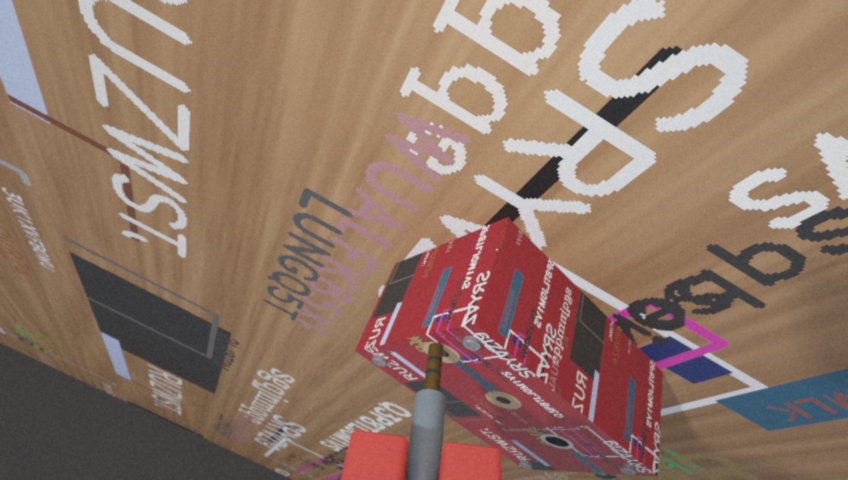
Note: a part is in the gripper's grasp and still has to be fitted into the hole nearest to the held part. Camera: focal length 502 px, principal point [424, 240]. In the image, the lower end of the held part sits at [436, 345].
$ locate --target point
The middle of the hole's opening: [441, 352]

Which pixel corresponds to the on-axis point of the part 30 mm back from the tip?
[422, 472]
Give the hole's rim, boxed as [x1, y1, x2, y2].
[433, 348, 449, 357]
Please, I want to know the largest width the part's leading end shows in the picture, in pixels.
10 px
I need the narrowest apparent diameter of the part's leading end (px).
6 px
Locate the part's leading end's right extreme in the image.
[441, 346]
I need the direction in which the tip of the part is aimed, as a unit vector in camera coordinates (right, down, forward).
[0.11, -0.65, 0.75]
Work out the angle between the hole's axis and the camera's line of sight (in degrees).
65.1 deg
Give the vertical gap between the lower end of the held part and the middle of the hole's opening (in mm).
0.5 mm
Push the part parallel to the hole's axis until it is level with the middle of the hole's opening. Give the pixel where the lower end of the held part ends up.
[436, 343]
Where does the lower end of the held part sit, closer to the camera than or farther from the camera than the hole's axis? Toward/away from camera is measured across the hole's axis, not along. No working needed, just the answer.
Closer
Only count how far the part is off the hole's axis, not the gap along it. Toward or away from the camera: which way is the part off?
Toward the camera
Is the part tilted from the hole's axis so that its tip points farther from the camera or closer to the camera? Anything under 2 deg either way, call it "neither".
Farther
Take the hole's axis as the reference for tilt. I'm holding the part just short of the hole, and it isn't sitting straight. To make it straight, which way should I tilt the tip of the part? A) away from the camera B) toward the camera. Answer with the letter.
B
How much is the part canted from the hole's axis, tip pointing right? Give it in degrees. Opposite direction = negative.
-11.0
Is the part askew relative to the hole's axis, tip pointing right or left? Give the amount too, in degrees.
Left, 11.0 deg
